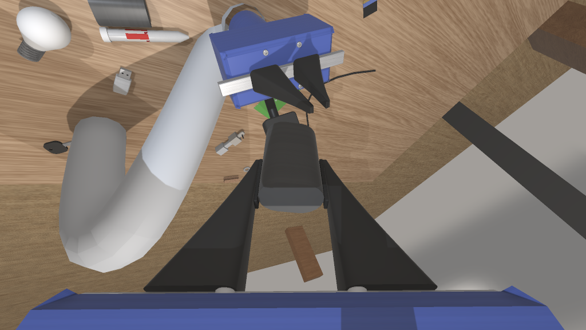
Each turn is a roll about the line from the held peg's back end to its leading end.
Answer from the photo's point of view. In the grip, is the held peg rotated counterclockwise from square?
No
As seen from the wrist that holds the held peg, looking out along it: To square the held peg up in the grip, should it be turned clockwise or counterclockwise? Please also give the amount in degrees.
Counterclockwise, 9°
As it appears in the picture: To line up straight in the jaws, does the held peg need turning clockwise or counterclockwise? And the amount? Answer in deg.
Counterclockwise, 9°
